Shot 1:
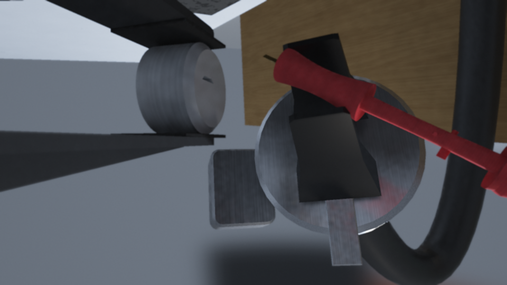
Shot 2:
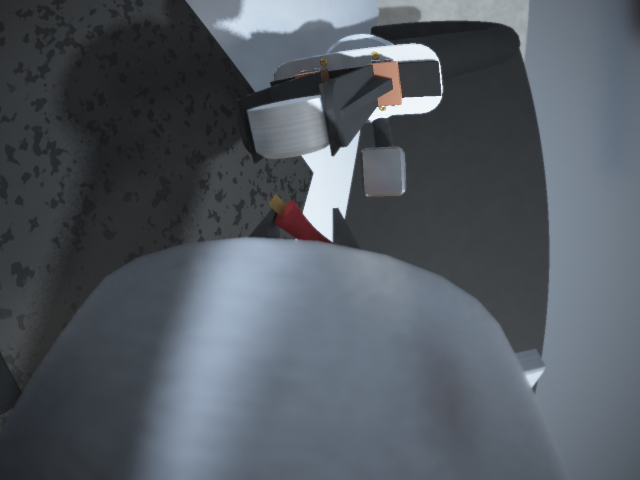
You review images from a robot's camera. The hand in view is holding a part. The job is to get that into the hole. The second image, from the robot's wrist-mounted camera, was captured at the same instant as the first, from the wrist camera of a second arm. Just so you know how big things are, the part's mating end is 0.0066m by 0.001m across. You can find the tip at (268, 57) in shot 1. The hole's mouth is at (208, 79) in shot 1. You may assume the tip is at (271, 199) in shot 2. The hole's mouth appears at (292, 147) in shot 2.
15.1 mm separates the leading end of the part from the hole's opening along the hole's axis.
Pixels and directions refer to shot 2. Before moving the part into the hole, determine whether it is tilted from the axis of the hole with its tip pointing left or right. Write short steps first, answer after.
Tip at (271, 199)
20 mm back along its center line: (309, 237)
If it were straight, that would be at (283, 249)
The difference has a component of 28.4 px right
At about 2.74 px/mm, that's 28.4 / 2.74 = 10.4 mm
Its tail end leans asin(10.4 / 20) = 31° that way, so its tip points left
Answer: left
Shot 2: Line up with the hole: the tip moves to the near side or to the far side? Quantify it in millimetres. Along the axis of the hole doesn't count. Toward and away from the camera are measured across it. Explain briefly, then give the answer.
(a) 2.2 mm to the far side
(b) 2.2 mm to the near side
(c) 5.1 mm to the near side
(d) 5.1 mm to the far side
Shot 2: tip at (271, 199), hole at (292, 147)
Shot 1: tip at (268, 57), hole at (208, 79)
Let g be the gap along the axis, d the offset away from shot 2's camera, and s the offset to the right in shot 2
s ≈ -10.8 mm
In shot 2 it looks 15.9 mm out along the axis: 0.98 g - 0.2 d - 0.01 s = 15.9
In shot 1 it looks -5.2 mm across the axis (down is positive): -0.63 d + 0.78 s = -5.2
Solving: g = 15.1 mm, d = -5.1 mm
Answer: d
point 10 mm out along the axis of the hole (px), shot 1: (241, 77)
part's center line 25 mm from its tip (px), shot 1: (342, 92)
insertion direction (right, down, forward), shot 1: [-0.96, 0.00, 0.28]
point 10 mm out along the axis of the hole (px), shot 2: (297, 174)
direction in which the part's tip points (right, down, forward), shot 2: [-0.65, -0.65, -0.40]
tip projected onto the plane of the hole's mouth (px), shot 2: (261, 157)
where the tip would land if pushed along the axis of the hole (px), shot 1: (221, 61)
